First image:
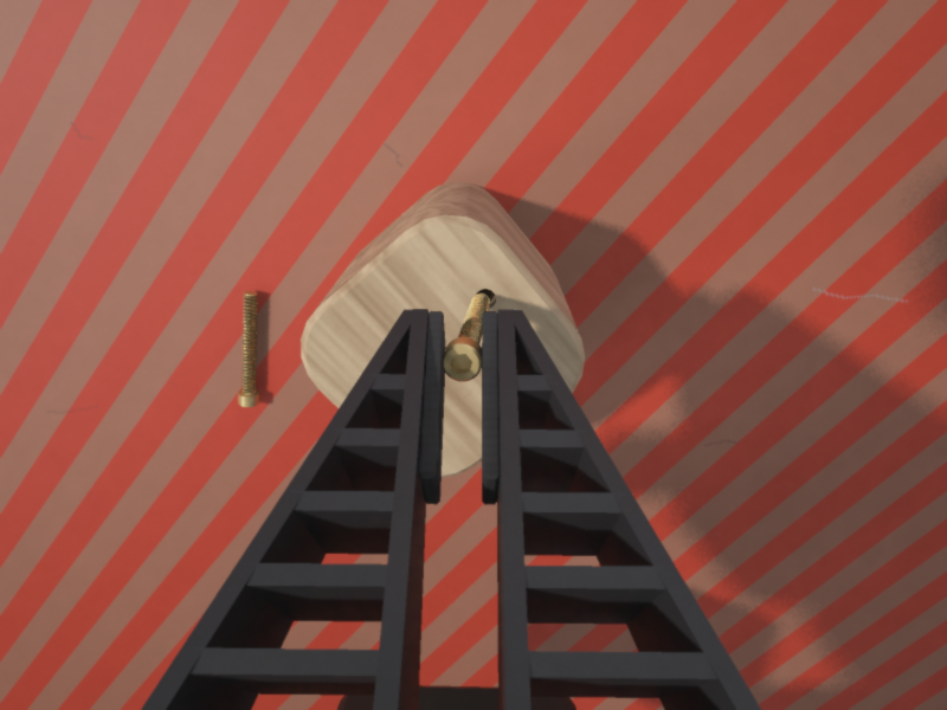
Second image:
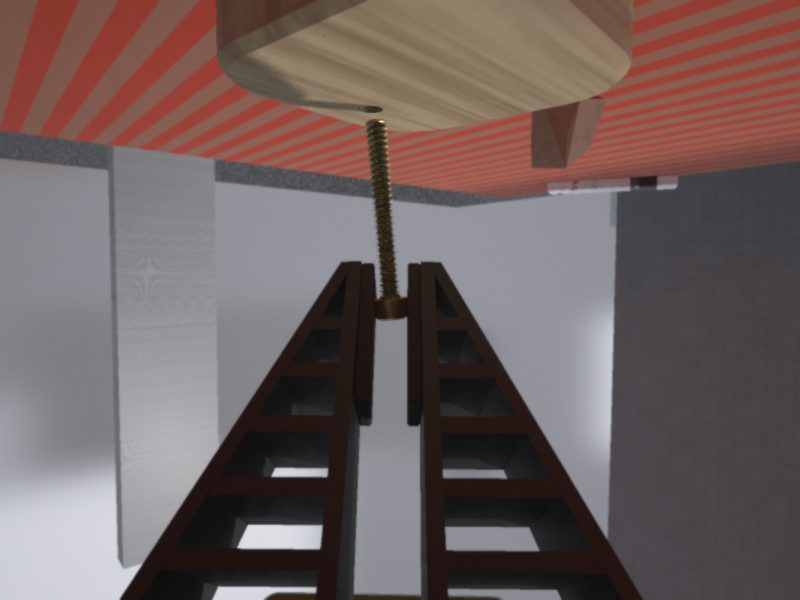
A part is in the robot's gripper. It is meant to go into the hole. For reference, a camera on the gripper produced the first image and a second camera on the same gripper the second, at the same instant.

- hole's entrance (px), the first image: (485, 299)
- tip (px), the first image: (481, 302)
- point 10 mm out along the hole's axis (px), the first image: (486, 320)
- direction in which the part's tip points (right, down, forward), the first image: [0.09, -0.34, 0.94]
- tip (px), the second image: (375, 121)
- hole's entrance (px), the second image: (370, 109)
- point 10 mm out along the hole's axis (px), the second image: (370, 184)
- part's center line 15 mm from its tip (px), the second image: (384, 233)
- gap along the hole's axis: 2 mm
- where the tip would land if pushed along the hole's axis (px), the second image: (375, 109)
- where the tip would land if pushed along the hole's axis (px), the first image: (481, 299)

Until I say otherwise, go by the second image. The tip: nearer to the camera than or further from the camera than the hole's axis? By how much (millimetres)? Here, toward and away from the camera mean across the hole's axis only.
0 mm

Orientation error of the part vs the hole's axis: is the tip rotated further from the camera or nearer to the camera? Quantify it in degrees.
2.3° nearer

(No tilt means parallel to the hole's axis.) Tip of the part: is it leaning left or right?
Left.

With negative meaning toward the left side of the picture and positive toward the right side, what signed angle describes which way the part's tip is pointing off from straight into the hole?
-5.0°

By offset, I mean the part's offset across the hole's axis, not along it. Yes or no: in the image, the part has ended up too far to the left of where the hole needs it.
No

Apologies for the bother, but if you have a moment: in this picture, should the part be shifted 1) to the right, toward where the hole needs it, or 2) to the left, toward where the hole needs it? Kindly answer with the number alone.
2

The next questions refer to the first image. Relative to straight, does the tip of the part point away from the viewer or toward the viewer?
away

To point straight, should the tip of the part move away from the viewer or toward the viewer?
toward
